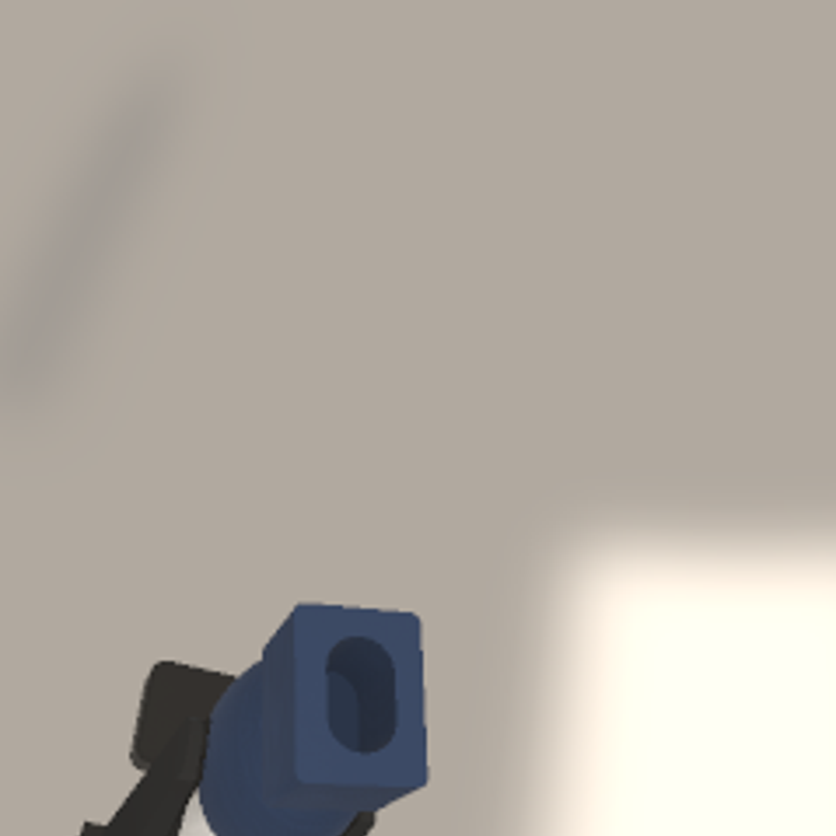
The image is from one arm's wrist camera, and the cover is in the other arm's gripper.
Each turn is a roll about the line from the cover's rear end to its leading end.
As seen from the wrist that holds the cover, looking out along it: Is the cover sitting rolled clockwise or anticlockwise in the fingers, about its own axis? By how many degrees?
10° clockwise

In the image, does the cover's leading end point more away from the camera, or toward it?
toward
